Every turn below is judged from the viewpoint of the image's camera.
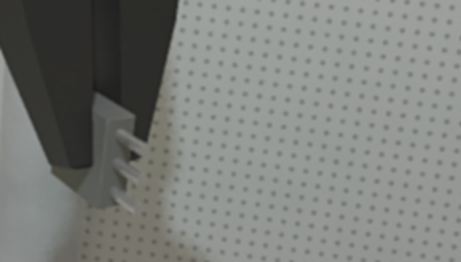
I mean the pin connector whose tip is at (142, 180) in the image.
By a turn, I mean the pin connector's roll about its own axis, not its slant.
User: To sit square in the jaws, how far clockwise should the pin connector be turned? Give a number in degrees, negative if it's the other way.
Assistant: +1.5
